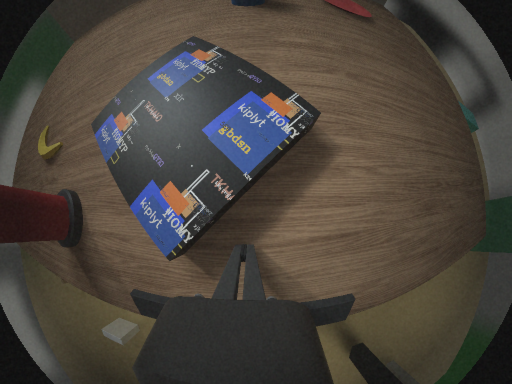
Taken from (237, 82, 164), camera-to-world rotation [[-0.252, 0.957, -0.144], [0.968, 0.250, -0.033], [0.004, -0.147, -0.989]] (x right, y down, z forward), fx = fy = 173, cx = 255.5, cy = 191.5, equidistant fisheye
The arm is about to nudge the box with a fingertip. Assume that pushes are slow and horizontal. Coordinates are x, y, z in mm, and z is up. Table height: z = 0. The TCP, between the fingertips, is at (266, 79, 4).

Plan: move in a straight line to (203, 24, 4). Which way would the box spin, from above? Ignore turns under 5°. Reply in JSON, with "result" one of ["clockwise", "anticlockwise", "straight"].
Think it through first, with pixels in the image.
The push goes from (244, 247) to (206, 168).
In the image, it goes mostly up.
The center of mass is at (180, 116). Projected to the push's height, it's at (183, 121).
The push's line passes through the center of mass.
Pushing up, through the center of mass, slides it with almost no turn.
Answer: {"result": "straight"}
